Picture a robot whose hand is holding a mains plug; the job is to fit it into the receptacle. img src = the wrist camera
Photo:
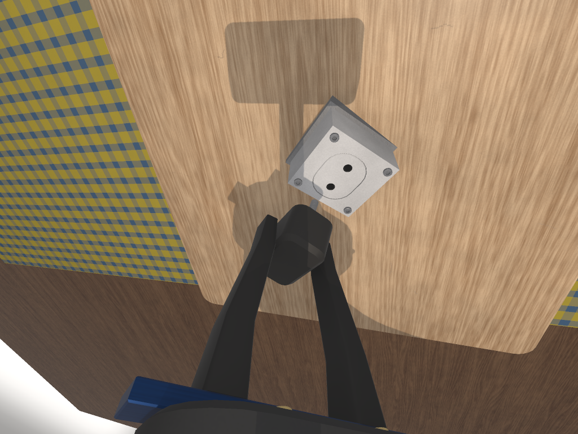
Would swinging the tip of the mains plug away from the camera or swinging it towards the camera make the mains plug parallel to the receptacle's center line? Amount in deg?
0 deg

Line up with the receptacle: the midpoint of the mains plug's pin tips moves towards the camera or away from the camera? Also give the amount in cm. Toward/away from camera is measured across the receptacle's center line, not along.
away, 0.28 cm

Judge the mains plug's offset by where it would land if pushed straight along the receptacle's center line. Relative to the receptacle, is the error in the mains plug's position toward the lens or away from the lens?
Toward the lens

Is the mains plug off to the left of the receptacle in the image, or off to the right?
It's off to the left.

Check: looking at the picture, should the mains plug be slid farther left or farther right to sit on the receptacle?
Farther right

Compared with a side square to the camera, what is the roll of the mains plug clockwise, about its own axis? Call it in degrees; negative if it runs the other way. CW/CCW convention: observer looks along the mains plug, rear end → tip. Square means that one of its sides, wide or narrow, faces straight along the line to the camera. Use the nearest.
19

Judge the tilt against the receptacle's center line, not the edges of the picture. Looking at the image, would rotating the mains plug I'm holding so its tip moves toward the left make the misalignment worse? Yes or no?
No

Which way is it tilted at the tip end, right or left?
right

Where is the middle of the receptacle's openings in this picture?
[338, 177]

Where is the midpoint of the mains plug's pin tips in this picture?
[306, 210]

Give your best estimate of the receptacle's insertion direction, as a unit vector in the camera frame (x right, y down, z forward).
[0.08, -0.67, 0.74]

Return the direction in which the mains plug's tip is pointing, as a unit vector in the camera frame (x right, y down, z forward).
[0.28, -0.66, 0.70]

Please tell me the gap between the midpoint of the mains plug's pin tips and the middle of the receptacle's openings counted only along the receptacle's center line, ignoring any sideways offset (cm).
3.74 cm

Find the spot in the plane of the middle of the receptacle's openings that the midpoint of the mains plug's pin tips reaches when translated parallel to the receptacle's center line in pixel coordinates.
[308, 175]

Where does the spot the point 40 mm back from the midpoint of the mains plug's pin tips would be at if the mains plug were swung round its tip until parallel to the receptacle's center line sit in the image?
[303, 261]

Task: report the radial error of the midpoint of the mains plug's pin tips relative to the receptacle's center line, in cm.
2.17 cm
